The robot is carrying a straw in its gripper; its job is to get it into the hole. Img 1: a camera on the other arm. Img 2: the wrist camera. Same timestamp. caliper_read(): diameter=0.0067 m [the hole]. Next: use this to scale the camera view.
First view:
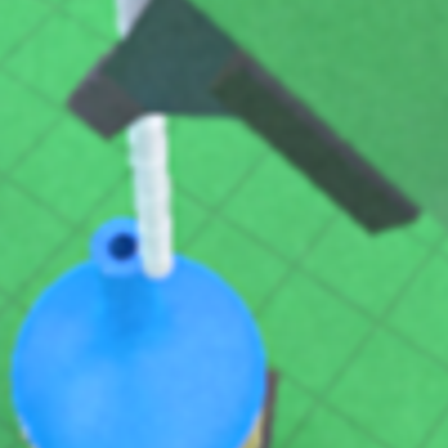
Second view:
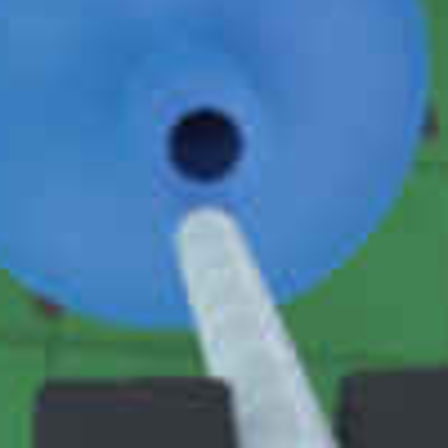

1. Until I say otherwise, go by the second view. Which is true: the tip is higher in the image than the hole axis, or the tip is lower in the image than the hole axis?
Lower
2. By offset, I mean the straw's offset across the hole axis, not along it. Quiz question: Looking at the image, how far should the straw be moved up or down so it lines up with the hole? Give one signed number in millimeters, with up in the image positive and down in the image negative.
+8.3 mm
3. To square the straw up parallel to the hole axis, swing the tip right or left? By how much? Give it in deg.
0.0 deg
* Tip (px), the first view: (157, 263)
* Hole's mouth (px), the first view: (122, 246)
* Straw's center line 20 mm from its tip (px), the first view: (153, 216)
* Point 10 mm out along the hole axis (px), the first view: (120, 223)
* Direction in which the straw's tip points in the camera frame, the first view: [0.02, 0.50, 0.87]
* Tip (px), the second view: (207, 239)
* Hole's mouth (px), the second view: (205, 145)
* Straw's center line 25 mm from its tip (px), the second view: (227, 294)
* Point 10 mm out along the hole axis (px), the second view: (212, 160)
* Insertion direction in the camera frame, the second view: [0.02, 0.07, 1.00]
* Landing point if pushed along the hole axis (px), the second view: (206, 237)
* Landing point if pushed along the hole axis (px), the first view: (157, 266)
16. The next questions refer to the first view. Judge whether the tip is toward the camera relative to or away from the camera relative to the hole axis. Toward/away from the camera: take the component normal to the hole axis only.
Toward
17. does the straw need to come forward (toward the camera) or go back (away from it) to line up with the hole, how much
back, 5.2 mm
